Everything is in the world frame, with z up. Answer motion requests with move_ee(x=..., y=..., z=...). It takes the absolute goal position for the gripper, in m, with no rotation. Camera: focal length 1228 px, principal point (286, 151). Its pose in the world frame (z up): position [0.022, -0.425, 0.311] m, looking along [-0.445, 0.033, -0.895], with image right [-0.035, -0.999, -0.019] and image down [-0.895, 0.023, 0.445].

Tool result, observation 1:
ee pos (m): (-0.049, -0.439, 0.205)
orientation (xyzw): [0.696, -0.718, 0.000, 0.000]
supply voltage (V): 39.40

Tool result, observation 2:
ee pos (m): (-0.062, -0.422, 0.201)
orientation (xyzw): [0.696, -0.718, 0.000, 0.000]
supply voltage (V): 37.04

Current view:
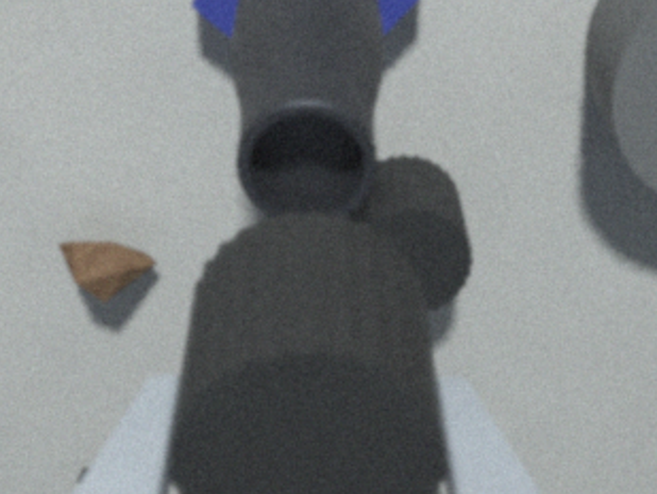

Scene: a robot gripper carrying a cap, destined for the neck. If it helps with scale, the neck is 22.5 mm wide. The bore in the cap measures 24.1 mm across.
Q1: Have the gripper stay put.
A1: move_ee(x=-0.062, y=-0.422, z=0.201)

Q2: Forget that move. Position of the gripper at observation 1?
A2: (-0.049, -0.439, 0.205)

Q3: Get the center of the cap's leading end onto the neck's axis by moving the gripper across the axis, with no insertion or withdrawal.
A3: move_ee(x=-0.067, y=-0.421, z=0.201)

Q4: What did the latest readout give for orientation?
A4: [0.696, -0.718, 0.000, 0.000]
